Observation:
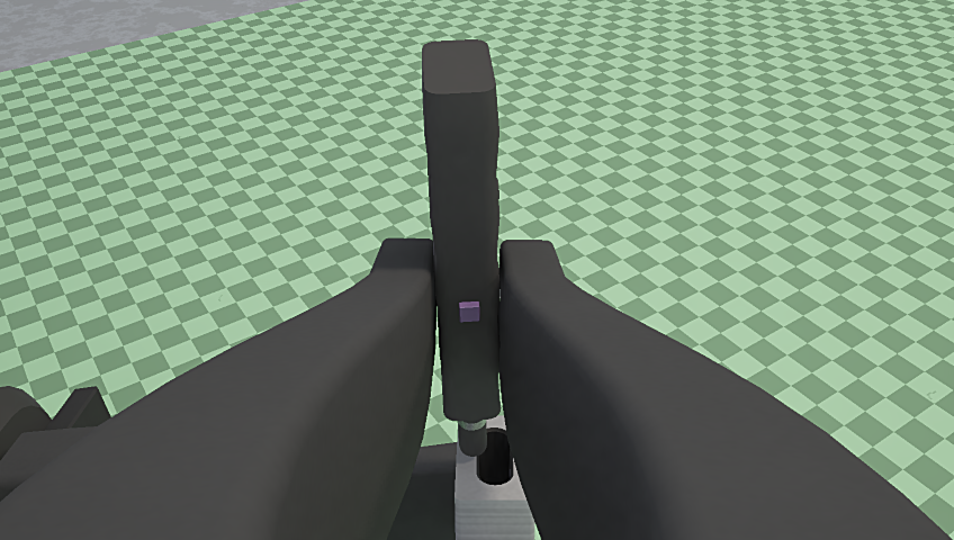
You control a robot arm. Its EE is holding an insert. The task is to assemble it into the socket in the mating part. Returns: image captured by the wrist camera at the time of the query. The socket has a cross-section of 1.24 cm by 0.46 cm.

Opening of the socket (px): (494, 454)
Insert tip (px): (471, 427)
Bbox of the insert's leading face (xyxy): [457, 399, 486, 456]
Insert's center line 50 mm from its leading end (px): (460, 141)
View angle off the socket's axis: 50.3 degrees
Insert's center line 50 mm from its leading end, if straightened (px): (469, 107)
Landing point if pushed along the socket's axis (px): (471, 439)
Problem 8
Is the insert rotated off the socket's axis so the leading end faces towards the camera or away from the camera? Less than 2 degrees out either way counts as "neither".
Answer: Away
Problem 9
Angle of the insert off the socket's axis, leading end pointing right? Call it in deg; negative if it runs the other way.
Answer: 1.0
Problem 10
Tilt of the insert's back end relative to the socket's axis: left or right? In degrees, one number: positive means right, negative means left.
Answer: -1.0
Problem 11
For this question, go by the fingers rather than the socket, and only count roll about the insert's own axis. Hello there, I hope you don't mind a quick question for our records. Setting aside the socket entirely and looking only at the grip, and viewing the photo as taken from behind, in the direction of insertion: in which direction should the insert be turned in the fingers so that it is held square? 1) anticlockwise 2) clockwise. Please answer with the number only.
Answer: 2
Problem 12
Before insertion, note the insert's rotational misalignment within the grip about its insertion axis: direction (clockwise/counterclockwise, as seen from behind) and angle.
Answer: Counterclockwise, 4.2°
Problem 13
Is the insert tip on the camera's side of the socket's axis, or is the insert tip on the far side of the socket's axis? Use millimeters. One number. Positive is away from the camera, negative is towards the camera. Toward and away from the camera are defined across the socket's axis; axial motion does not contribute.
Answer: 3.6
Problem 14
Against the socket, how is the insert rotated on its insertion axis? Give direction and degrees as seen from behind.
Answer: Anticlockwise 4.5°
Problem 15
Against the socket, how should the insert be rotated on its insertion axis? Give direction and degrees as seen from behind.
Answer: Clockwise 4.5°
